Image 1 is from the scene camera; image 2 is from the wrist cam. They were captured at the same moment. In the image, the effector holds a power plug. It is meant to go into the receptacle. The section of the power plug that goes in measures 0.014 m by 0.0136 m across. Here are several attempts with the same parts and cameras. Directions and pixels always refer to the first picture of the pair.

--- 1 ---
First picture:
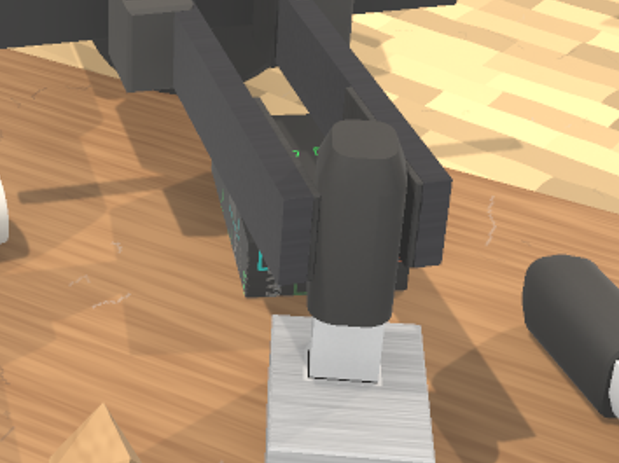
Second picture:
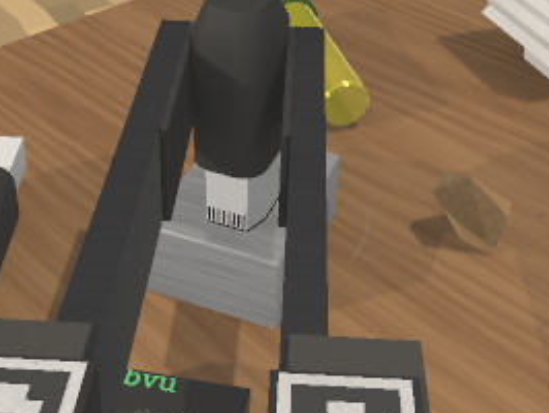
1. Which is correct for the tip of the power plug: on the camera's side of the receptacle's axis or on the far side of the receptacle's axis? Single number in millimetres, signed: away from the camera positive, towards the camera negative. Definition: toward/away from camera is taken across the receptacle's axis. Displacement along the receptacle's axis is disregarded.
0.0

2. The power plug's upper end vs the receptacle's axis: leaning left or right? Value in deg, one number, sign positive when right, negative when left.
0.1

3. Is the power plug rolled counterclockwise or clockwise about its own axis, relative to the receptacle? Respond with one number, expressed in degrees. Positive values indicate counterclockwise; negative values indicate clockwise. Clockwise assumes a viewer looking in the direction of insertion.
0.0

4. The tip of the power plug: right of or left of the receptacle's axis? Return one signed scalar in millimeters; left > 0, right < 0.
-0.1

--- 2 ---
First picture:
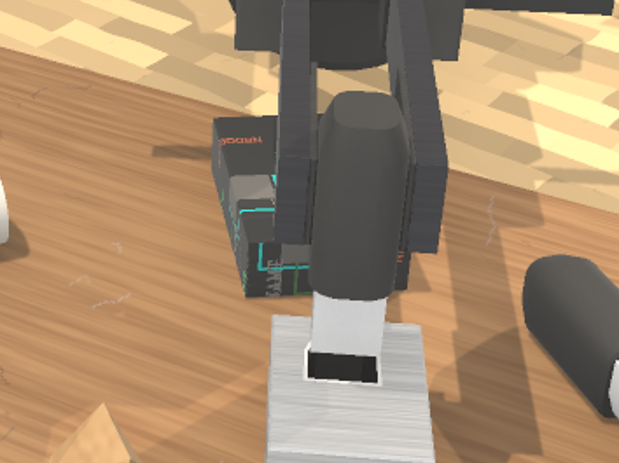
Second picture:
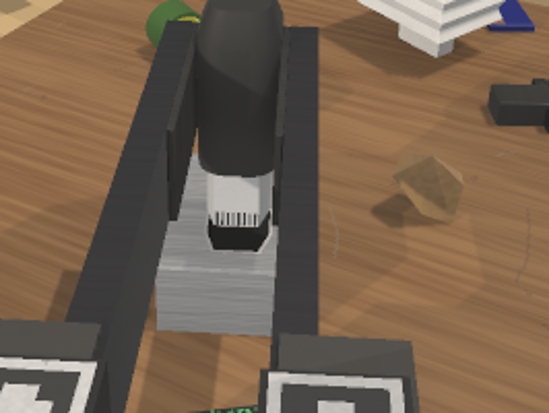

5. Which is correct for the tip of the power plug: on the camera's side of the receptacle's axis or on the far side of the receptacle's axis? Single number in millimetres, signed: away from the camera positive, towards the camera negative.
0.0

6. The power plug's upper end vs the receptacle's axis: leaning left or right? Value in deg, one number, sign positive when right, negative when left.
0.0

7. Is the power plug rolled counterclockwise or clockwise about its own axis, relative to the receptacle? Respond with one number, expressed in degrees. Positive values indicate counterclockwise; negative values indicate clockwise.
0.0

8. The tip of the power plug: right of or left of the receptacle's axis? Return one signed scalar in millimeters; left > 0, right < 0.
0.0

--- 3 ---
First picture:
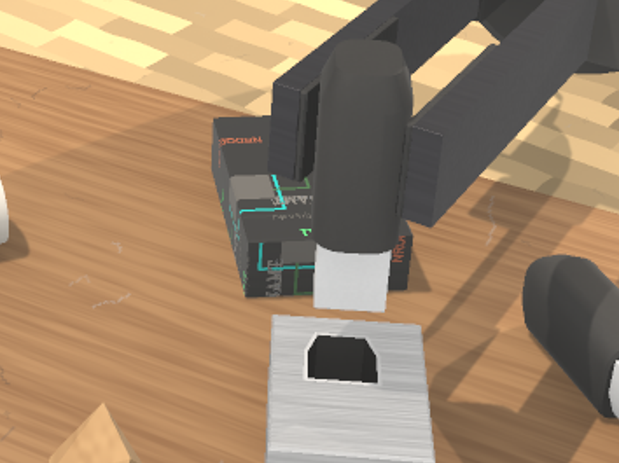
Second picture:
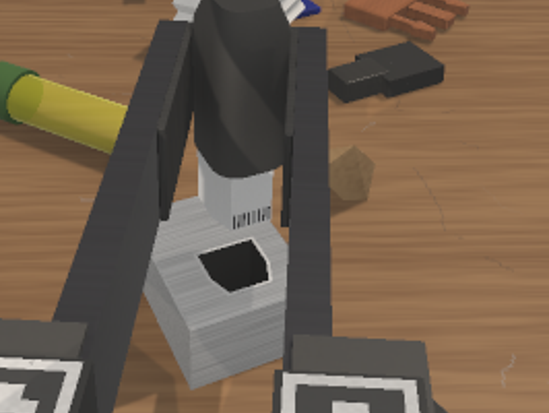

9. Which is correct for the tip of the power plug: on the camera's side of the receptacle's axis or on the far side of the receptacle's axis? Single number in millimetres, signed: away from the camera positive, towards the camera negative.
0.0

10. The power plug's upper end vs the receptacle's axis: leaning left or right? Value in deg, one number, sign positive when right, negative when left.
-0.3

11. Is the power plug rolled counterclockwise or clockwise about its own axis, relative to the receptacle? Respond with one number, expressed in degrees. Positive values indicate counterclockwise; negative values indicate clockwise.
0.0

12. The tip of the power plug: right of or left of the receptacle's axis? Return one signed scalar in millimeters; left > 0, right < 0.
0.1

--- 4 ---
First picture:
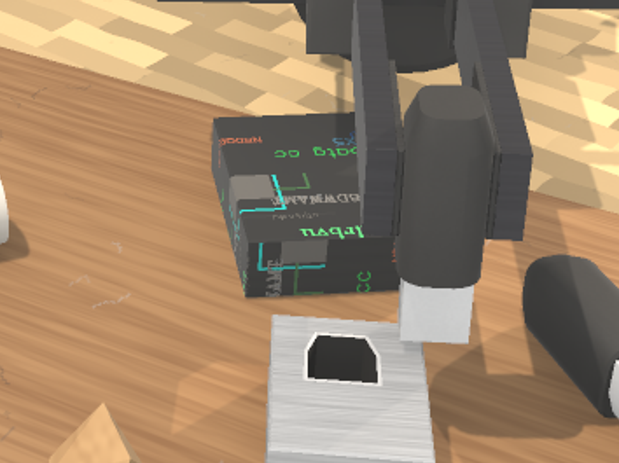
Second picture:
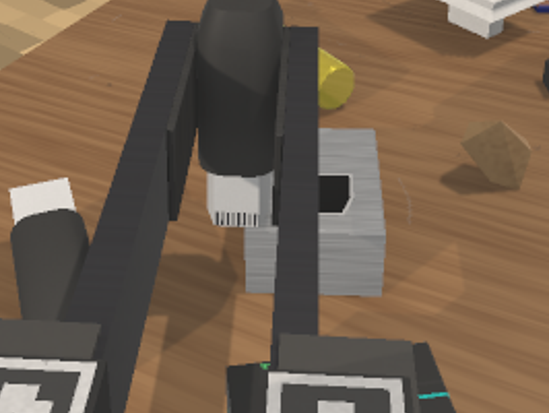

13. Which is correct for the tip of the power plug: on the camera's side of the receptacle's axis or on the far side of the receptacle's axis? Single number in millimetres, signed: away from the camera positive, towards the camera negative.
11.9

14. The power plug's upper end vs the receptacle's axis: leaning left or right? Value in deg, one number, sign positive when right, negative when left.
-2.0

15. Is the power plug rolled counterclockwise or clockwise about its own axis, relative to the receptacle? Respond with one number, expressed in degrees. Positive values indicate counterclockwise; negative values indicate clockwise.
0.0

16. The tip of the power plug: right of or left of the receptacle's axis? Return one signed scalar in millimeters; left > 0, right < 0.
-17.0
